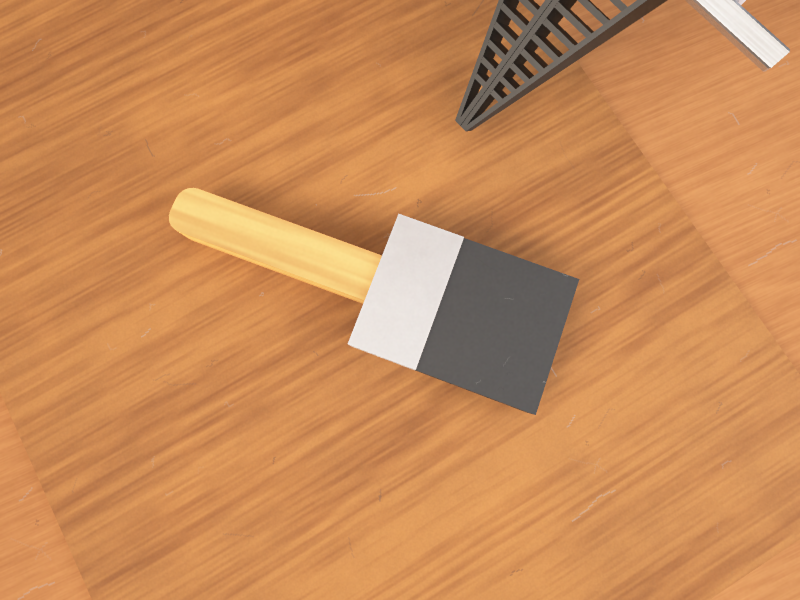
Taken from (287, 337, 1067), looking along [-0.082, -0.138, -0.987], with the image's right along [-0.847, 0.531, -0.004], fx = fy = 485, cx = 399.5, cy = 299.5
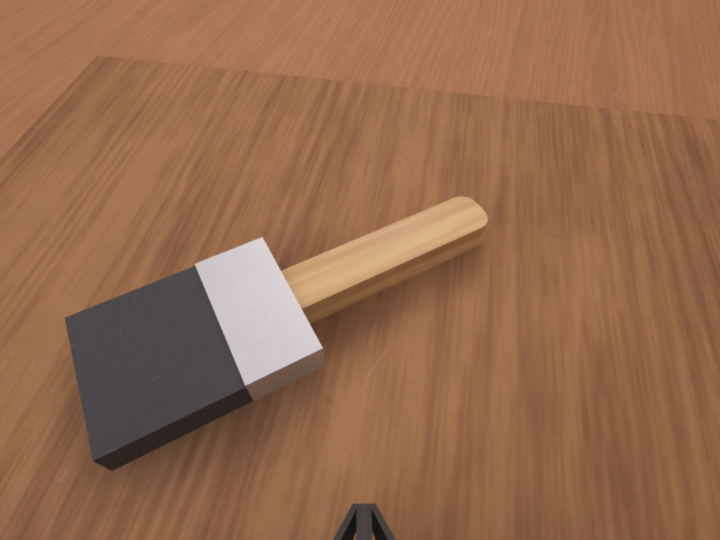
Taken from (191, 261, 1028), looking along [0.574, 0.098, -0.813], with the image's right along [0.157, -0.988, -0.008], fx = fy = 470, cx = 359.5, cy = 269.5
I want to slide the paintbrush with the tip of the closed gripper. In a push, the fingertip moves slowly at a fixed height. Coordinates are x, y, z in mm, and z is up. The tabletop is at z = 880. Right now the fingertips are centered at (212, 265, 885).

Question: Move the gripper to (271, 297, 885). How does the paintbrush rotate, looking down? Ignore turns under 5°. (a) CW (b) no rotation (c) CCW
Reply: c
